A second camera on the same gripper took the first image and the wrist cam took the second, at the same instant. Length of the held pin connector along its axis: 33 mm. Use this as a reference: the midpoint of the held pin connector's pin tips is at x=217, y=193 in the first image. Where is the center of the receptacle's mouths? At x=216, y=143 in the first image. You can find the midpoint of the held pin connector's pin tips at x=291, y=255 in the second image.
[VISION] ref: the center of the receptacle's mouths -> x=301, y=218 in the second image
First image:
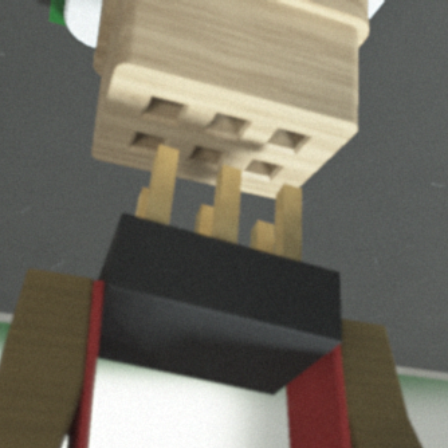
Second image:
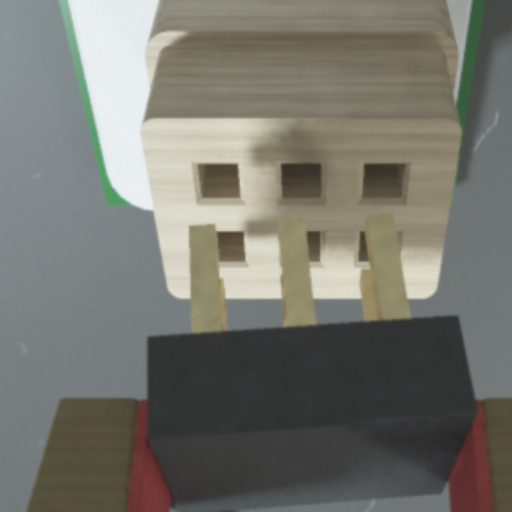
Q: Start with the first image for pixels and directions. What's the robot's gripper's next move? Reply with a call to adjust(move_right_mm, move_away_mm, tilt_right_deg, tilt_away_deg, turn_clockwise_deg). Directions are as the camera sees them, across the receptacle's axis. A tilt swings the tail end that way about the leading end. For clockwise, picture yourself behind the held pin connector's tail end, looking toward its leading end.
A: adjust(-1.0, -1.3, 1, 14, 0)
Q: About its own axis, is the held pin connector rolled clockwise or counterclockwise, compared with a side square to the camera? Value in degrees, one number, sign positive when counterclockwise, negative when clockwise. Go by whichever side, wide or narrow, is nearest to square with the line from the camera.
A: -17
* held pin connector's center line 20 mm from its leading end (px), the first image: x=210, y=281
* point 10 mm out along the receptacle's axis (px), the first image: x=213, y=190
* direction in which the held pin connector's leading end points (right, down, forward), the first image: [0.08, -0.87, 0.48]
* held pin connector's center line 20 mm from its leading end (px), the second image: x=303, y=376
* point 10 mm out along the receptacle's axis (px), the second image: x=301, y=260
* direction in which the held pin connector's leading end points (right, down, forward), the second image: [-0.09, -0.90, 0.43]
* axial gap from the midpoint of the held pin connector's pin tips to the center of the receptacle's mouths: 10.0 mm
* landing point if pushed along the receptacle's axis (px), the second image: x=292, y=212
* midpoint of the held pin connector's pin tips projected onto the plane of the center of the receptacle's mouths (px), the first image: x=221, y=147
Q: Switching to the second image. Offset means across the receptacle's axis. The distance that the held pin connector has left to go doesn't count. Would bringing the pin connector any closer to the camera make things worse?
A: Yes
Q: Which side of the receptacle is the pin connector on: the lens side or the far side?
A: the lens side
